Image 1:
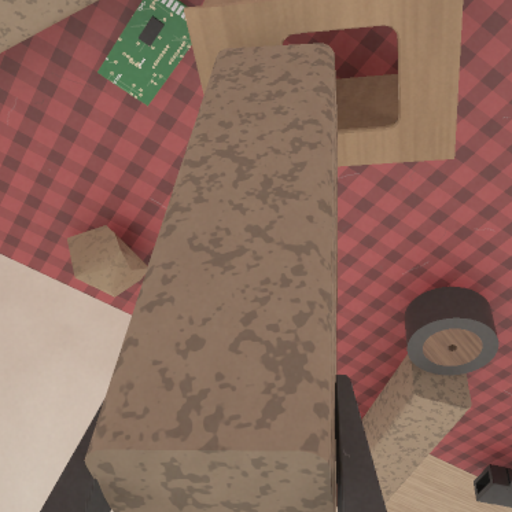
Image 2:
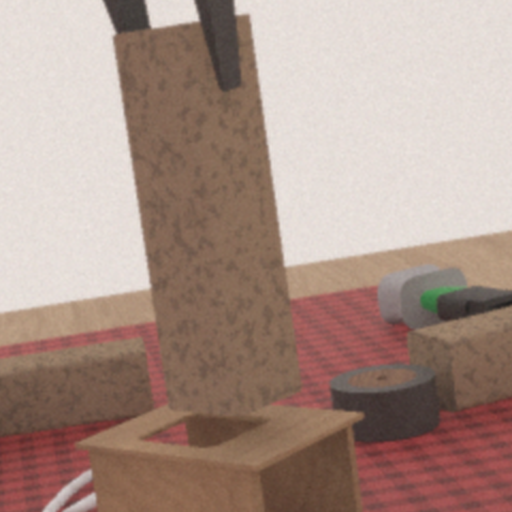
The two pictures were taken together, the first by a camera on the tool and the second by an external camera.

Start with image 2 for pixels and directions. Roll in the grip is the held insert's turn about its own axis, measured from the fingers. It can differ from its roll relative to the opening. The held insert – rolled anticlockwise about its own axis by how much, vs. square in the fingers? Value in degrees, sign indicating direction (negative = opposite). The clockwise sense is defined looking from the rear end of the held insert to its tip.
5
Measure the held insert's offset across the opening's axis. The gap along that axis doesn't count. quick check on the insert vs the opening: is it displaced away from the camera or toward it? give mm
toward the camera, 13.6 mm
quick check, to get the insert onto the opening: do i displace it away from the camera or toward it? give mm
away from the camera, 13.6 mm
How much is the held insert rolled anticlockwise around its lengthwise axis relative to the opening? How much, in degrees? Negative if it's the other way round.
-2
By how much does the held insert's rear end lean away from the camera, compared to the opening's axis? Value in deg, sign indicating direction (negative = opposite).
0
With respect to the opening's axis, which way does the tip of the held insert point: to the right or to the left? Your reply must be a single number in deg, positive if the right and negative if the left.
0
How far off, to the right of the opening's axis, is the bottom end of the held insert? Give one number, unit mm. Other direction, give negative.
11.1
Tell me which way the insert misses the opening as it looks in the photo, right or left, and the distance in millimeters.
Right, 11.1 millimeters
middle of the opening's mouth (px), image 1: [342, 84]
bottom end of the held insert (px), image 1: [279, 100]
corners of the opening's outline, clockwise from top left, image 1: [280, 35], [397, 25], [399, 127], [294, 135]
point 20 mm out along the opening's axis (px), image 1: [342, 119]
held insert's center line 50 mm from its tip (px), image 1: [263, 213]
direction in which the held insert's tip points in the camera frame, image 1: [0.06, -0.66, 0.75]
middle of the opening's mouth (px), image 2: [204, 428]
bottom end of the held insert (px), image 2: [235, 398]
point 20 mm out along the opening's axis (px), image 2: [195, 368]
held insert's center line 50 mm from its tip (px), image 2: [212, 241]
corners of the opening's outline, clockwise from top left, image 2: [133, 439], [197, 410], [274, 418], [210, 448]
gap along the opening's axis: 11.9 mm
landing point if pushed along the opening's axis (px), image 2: [240, 435]
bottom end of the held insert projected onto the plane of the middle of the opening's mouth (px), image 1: [282, 79]
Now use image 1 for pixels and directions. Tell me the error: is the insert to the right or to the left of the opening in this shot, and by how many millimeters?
To the left, 17.5 millimeters
